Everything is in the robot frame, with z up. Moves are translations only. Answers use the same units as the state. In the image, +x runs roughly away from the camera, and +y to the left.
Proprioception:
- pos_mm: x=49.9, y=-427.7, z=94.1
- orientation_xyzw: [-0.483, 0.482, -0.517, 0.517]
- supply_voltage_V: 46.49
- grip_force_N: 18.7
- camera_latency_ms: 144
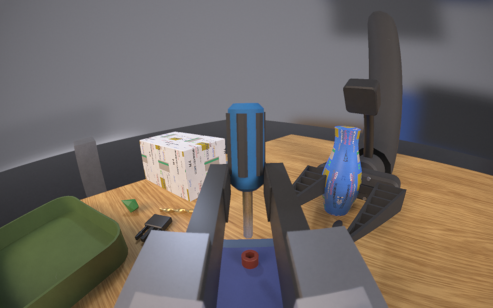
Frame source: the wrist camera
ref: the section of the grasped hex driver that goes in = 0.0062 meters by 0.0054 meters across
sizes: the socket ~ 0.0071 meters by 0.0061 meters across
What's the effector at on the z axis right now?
94.1 mm
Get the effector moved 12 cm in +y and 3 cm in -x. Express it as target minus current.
x=-30.0, y=120.0, z=0.0
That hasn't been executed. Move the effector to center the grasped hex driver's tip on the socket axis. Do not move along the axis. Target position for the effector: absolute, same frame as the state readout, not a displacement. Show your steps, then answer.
Now at x=49.9, y=-427.7, z=94.1
Move by x=-3.1, y=-0.9, z=0.0
x: 49.9 - 3.1 = 46.8
y: -427.7 - 0.9 = -428.6
z: 94.1 + 0.0 = 94.1
Final answer: x=46.8, y=-428.6, z=94.1
